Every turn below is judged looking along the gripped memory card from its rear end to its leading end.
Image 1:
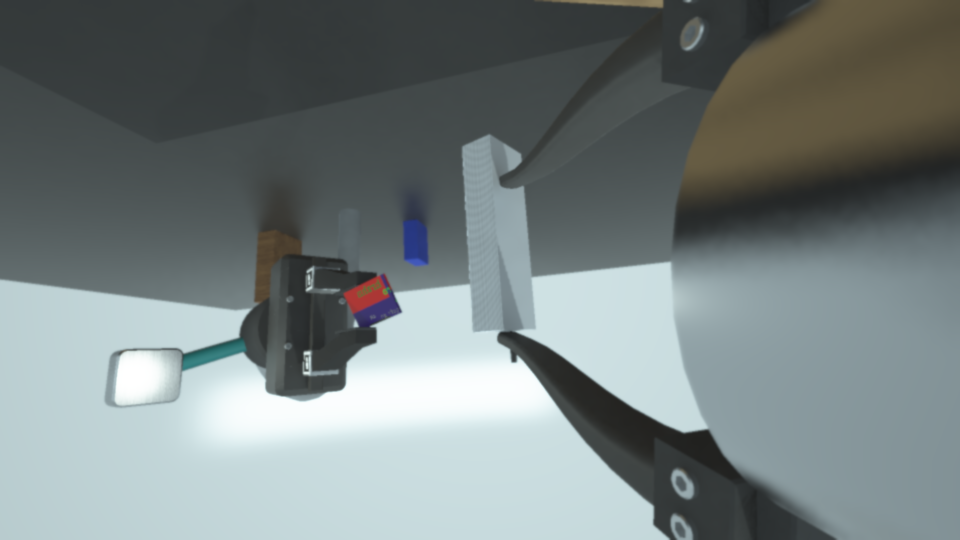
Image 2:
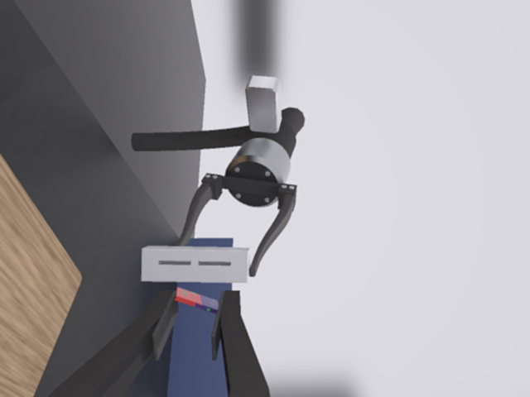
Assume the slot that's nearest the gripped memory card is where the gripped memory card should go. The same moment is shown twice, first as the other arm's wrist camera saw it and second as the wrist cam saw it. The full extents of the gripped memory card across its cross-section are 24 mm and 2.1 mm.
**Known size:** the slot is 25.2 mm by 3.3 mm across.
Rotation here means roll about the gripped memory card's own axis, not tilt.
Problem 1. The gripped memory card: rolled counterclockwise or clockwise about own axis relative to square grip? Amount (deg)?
clockwise, 21°

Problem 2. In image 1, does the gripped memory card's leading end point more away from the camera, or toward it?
toward
